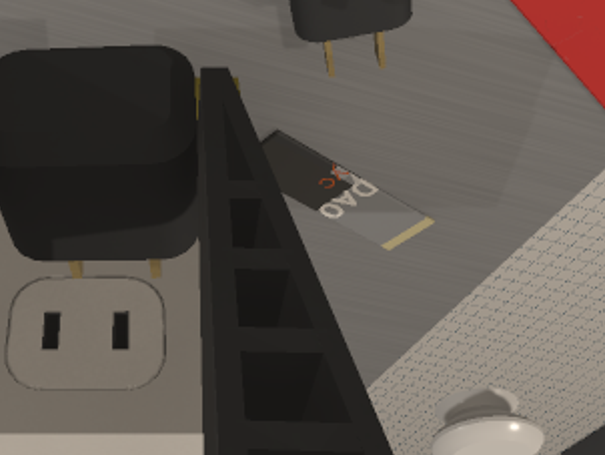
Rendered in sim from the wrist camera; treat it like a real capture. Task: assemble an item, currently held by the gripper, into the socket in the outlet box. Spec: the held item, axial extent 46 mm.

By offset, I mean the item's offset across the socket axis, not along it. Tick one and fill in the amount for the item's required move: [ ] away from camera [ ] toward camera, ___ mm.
Away from camera, 2 mm
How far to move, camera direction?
2 mm away from the camera.
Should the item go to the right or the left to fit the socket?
It should go to the left.
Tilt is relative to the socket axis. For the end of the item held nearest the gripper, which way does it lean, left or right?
left
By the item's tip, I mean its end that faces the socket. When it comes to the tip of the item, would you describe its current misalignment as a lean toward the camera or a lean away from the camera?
Away
